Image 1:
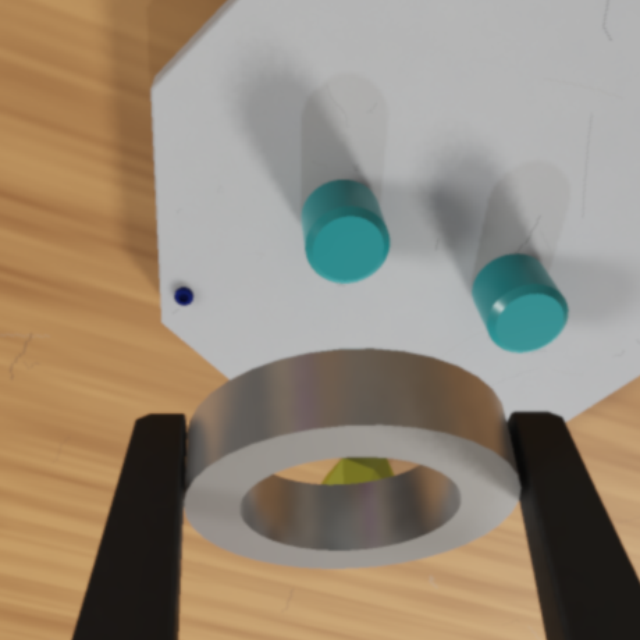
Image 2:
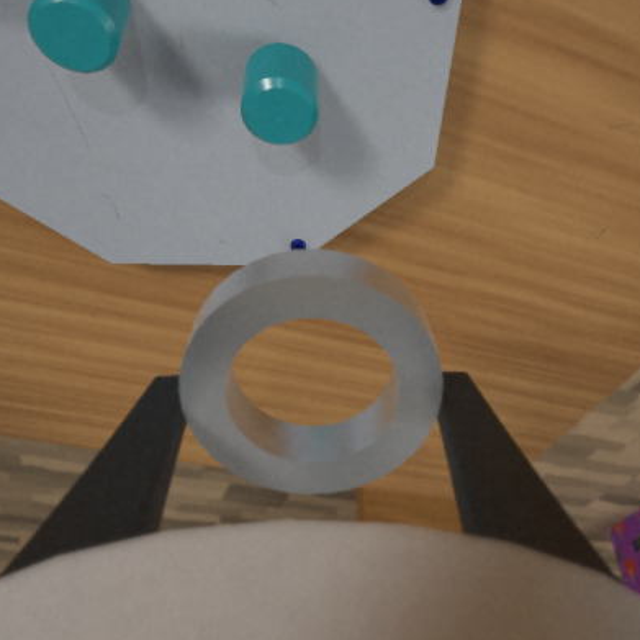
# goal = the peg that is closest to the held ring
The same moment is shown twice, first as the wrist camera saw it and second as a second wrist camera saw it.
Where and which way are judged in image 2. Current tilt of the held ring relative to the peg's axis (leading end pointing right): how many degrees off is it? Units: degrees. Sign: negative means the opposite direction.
1

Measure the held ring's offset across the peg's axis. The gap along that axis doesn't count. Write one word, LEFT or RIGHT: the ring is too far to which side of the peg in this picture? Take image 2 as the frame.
RIGHT

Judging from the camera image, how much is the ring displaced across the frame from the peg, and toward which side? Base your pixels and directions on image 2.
8 mm toward the right

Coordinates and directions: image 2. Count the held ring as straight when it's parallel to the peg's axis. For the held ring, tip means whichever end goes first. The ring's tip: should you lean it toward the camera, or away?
toward

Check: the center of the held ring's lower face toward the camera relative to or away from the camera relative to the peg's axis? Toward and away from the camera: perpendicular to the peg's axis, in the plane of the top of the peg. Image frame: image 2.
Away

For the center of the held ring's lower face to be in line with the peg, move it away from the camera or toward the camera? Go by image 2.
Toward
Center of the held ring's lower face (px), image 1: (343, 438)
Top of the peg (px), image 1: (348, 249)
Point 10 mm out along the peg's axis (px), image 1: (353, 272)
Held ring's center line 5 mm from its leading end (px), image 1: (346, 472)
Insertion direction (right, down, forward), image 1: [-0.01, -0.56, 0.83]
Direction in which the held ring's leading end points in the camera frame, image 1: [0.00, -0.82, 0.57]
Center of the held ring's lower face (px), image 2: (313, 361)
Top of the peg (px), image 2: (279, 116)
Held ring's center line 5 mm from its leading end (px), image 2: (313, 377)
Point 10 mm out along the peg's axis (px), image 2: (277, 144)
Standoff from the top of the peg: 64 mm
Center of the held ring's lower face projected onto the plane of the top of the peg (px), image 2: (314, 133)
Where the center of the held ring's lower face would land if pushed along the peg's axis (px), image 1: (310, 230)

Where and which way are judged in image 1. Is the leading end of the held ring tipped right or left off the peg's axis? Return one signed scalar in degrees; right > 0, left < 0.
5

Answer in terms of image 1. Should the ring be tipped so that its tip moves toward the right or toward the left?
Its tip should move toward the left.

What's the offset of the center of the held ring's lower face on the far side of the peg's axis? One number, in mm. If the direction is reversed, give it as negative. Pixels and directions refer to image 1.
-6
